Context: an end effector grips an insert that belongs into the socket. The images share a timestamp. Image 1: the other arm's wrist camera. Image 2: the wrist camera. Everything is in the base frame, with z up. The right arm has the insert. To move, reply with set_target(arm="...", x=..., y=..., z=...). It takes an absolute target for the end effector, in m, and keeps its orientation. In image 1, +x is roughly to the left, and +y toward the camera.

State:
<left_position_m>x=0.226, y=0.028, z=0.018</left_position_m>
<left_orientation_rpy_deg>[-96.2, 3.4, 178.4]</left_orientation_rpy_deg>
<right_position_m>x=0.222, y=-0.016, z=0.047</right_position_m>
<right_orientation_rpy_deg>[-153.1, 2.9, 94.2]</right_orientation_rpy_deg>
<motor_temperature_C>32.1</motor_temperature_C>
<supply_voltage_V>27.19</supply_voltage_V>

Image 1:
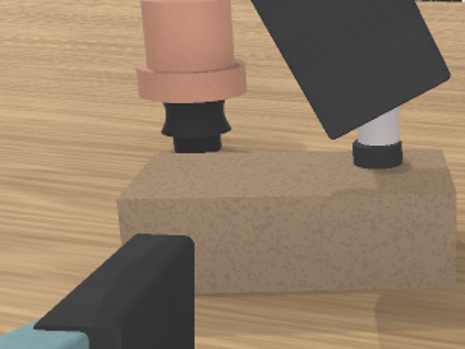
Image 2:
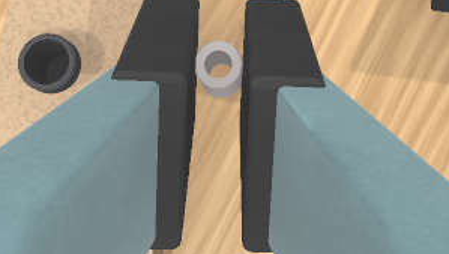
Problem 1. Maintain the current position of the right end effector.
set_target(arm="right", x=0.222, y=-0.016, z=0.047)
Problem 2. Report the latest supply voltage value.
27.19 V
